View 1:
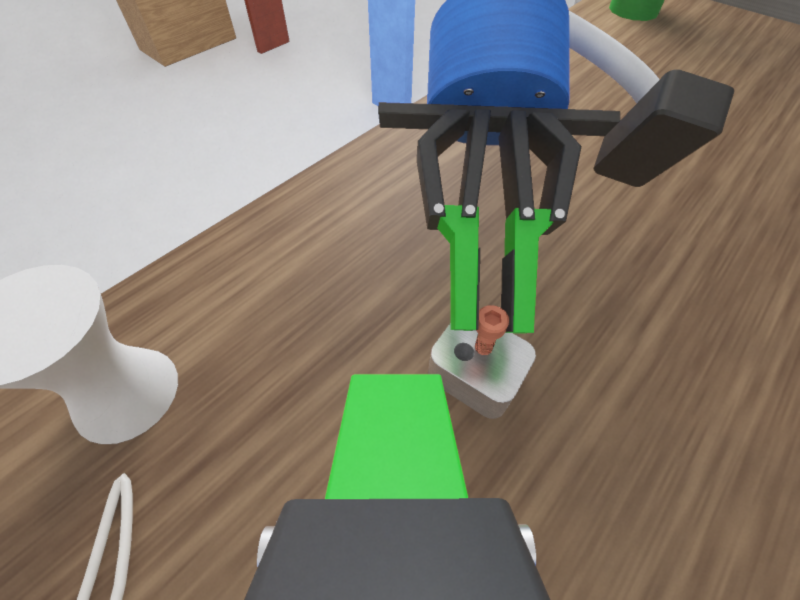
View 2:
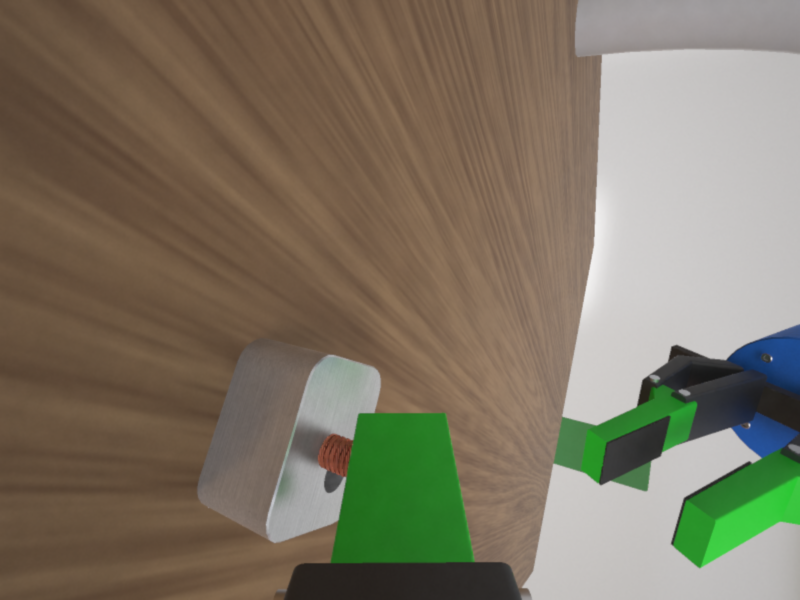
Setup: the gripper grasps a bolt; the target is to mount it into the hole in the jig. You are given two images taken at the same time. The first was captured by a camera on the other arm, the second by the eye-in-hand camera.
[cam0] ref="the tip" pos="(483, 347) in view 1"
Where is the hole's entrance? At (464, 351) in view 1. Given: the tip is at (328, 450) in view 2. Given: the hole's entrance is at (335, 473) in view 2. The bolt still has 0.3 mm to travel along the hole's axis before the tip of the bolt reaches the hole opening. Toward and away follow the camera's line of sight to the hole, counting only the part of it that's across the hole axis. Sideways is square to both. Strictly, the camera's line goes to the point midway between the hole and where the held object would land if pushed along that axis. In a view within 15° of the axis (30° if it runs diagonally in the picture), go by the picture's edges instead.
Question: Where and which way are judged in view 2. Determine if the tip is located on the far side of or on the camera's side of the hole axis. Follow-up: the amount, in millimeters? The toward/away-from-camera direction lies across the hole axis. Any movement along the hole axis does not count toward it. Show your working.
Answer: View 2: tip at (328, 450), hole at (335, 473)
View 1: tip at (483, 347), hole at (464, 351)
Let g be the gap along the axis, d the offset away from view 2's camera, and s the offset downward in view 2
s ≈ -5.1 mm
In view 2 it looks -4.5 mm out along the axis: 0.87 g + 0.49 d + 0.01 s = -4.5
In view 1 it looks 5.5 mm out along the axis: 0.48 g - 0.77 d + 0.43 s = 5.5
Solving: g = 0.4 mm, d = -9.8 mm
Final answer: Camera's side, 9.8 mm

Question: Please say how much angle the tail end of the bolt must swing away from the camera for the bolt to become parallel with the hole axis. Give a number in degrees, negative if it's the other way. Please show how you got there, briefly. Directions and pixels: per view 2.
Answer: If it were straight, the bolt would be seen about 59° from end-on
It's seen about 61° from end-on
Its tail end leans 61 - 59 = 2° away from the camera, so its tip points towards the camera
Final answer: -2

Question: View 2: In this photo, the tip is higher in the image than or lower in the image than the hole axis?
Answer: Higher
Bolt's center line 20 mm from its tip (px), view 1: (489, 329)
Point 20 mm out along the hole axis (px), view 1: (469, 333)
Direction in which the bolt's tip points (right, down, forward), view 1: [0.03, 0.57, 0.82]
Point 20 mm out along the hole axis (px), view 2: (394, 497)
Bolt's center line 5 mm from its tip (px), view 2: (342, 455)
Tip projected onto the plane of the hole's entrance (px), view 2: (327, 449)
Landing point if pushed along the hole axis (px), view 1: (483, 347)

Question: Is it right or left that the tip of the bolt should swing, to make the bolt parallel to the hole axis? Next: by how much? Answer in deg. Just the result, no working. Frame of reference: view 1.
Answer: Left, 2 degrees

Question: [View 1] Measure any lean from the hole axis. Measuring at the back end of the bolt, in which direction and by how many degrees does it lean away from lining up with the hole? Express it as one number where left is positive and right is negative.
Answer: +2°
